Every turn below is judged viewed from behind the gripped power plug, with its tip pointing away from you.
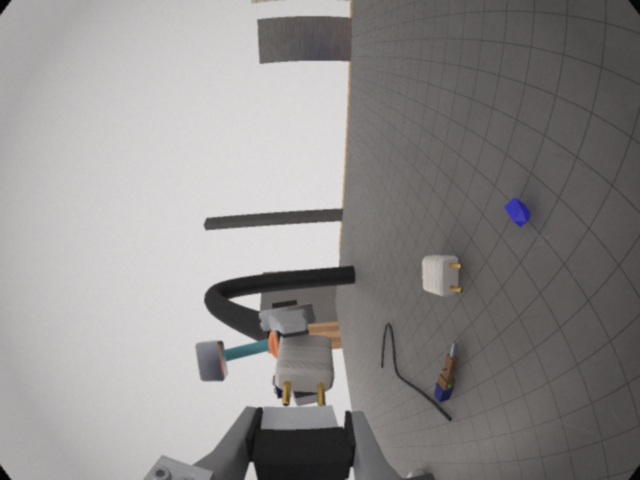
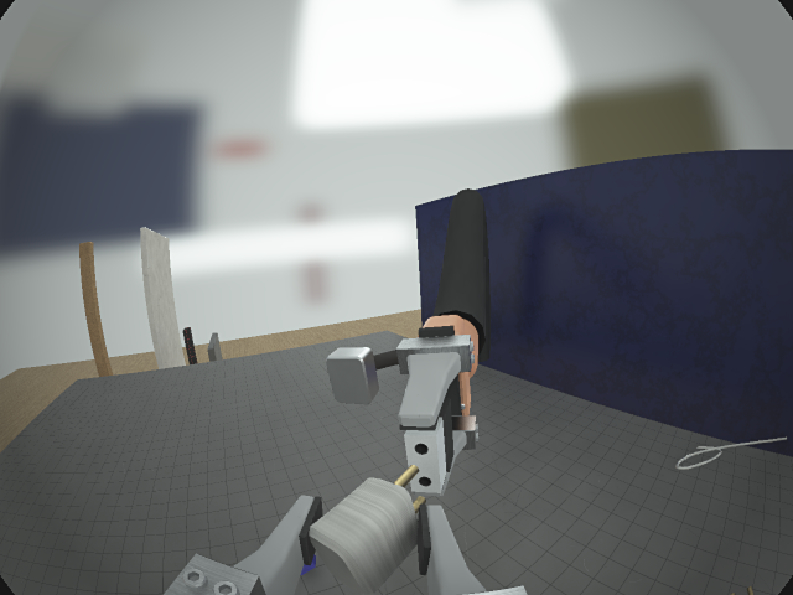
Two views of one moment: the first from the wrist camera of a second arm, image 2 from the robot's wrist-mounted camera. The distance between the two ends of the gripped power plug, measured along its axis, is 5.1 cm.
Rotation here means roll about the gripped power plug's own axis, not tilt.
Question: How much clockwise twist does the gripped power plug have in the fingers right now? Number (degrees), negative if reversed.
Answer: -17

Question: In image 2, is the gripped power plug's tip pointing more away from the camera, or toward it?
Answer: away
